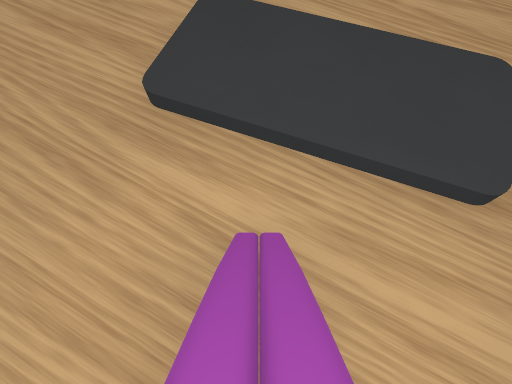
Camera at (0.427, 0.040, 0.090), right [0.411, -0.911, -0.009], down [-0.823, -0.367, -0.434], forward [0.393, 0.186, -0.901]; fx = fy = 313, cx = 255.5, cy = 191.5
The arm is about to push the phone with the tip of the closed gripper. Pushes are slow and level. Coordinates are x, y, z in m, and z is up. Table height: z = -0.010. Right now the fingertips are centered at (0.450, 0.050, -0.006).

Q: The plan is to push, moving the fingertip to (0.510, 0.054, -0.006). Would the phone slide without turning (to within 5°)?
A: Yes

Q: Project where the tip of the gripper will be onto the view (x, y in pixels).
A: (314, 108)

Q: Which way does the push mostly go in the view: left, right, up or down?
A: up

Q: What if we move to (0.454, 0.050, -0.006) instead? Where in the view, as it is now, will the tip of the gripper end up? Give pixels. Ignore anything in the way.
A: (264, 239)

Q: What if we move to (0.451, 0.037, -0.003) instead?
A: (302, 264)

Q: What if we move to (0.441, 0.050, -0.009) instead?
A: (246, 280)

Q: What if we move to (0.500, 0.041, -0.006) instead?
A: (337, 139)
